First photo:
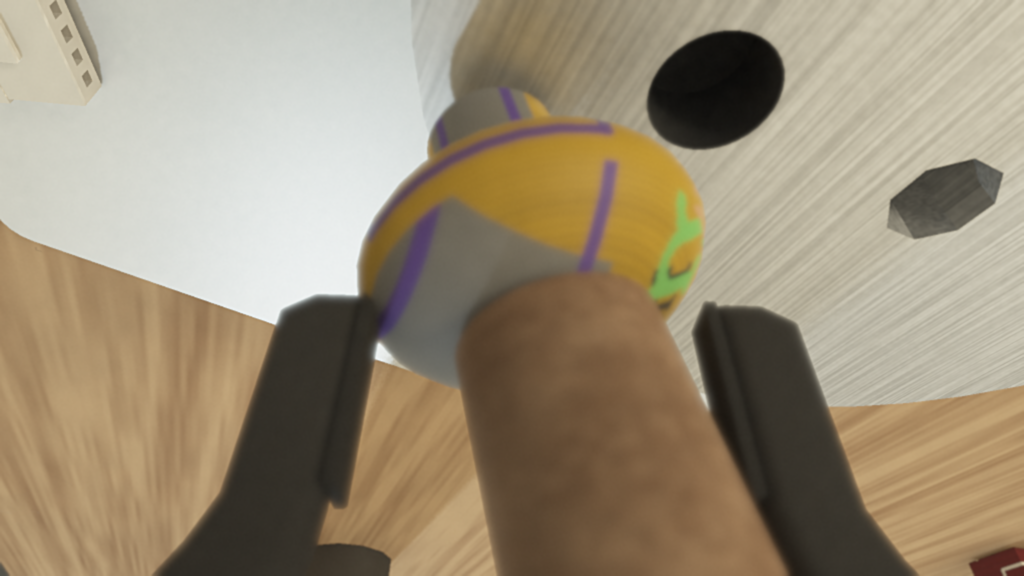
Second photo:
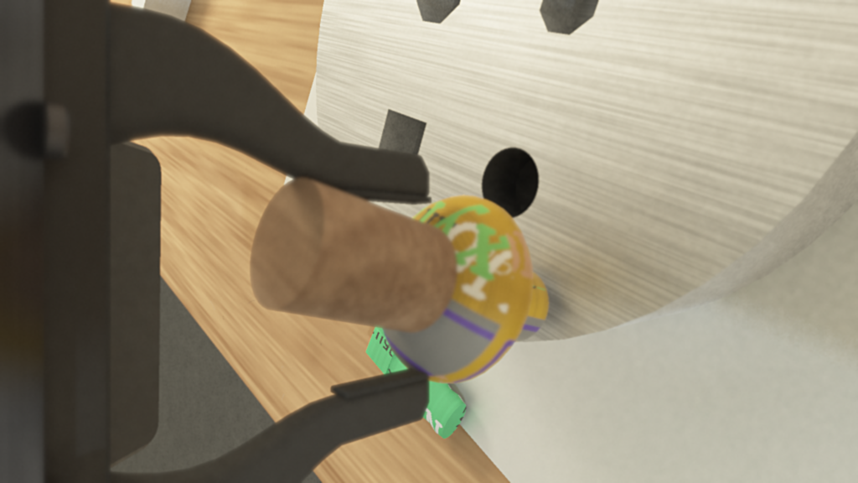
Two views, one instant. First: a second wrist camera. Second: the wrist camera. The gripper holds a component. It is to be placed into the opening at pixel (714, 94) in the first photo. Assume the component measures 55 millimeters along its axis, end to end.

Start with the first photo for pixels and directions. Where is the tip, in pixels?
(490, 142)

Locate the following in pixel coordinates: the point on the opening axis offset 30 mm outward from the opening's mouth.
(786, 288)

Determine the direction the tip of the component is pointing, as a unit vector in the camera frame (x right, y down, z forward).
[-0.21, -0.75, 0.63]

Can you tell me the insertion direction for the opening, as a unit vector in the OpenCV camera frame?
[0.02, -0.76, 0.65]

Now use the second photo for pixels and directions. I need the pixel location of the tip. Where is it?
(517, 304)

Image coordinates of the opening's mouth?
(508, 183)

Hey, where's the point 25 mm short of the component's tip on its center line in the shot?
(435, 282)

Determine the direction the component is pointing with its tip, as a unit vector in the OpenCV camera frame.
[0.70, 0.23, 0.68]

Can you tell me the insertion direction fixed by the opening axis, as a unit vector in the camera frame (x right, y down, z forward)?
[0.72, 0.00, 0.69]

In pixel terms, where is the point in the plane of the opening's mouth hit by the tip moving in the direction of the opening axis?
(528, 303)

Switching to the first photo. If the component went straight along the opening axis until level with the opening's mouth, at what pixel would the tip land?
(491, 124)

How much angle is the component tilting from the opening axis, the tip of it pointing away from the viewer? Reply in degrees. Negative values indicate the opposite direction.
-4

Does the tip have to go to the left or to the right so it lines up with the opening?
Right

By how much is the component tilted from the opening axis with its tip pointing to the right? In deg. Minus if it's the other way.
-13

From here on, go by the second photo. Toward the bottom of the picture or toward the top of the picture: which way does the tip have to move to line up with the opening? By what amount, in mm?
Up, 26 mm

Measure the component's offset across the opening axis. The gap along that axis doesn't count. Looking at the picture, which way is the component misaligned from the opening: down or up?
Down
